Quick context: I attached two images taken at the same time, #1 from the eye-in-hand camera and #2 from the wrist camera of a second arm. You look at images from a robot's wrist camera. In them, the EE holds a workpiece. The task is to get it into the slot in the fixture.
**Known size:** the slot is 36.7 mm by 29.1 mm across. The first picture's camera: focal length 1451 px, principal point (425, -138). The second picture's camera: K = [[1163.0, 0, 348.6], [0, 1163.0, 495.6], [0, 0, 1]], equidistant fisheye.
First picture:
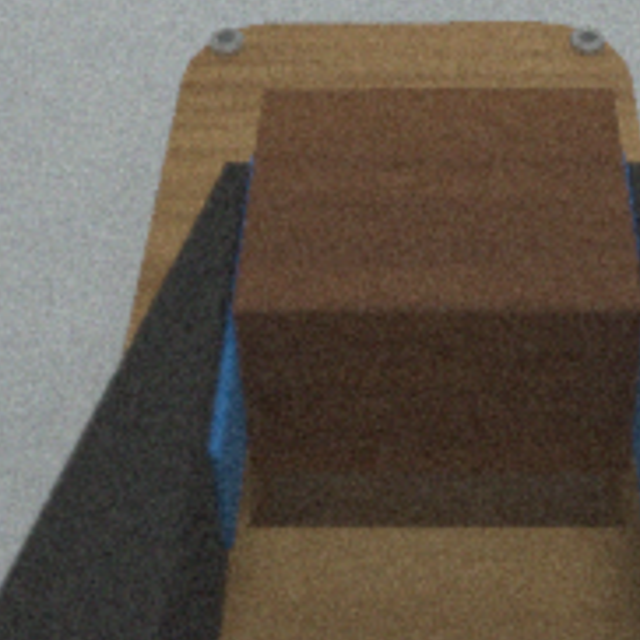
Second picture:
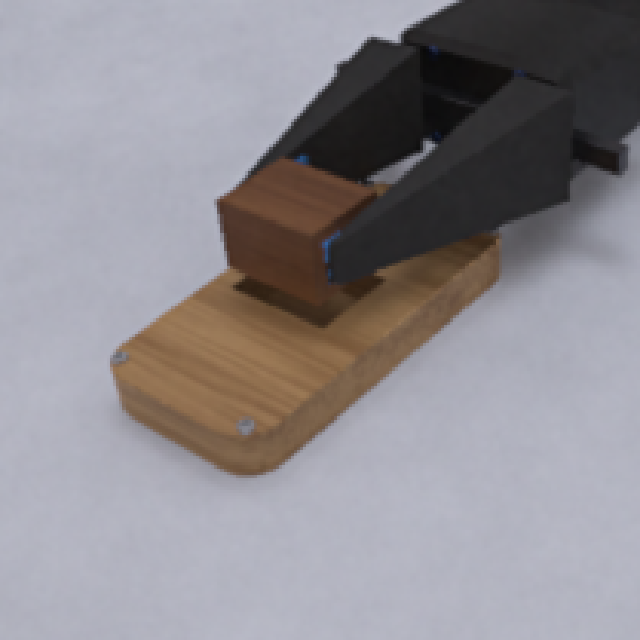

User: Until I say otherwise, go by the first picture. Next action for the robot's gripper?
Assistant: It's lined up and straight, so slide it straight in.
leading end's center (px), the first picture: (439, 352)
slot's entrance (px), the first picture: (436, 399)
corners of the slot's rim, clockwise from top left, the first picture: (275, 290), (597, 289), (626, 528), (248, 528)
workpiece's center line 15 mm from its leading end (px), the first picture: (438, 252)
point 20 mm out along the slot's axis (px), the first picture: (436, 270)
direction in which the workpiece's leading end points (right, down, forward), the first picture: [0.01, 0.84, 0.55]
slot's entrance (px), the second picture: (307, 282)
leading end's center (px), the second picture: (303, 263)
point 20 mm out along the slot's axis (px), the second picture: (300, 226)
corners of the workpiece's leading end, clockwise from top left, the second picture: (227, 267), (290, 223), (381, 259), (318, 307)
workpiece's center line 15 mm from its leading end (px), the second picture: (298, 220)
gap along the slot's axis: 7.2 mm
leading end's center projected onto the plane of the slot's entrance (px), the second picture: (306, 283)
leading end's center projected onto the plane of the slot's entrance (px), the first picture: (439, 396)
